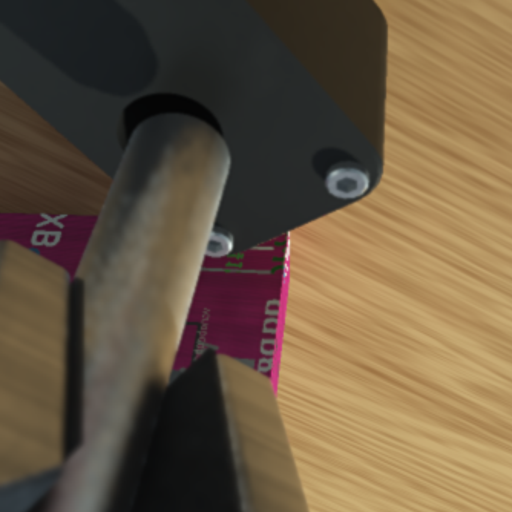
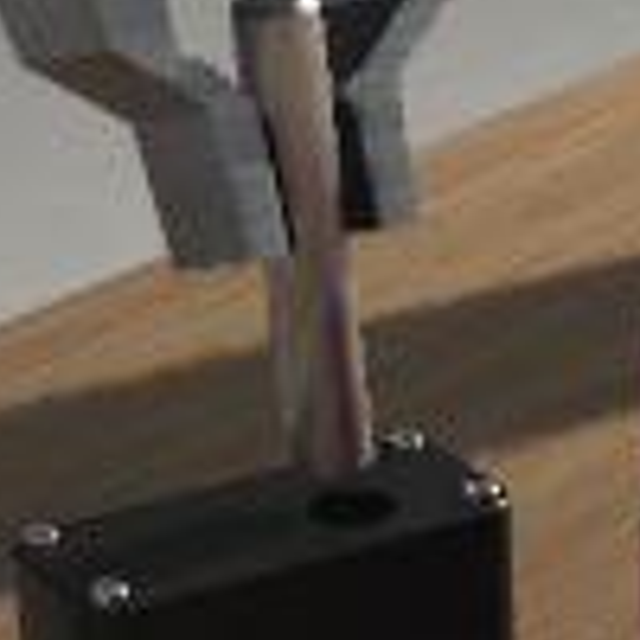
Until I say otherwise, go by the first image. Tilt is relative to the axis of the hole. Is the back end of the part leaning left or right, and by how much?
Left, 4°
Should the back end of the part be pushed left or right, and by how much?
Right, 4°
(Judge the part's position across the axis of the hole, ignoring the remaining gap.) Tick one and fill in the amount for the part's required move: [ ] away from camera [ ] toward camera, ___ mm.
Away from camera, 3.5 mm
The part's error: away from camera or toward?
Toward the camera.
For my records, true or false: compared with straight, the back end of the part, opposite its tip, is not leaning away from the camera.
True
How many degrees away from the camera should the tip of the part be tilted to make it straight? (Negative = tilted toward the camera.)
-2°
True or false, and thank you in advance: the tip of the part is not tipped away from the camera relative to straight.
False
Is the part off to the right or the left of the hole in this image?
The right
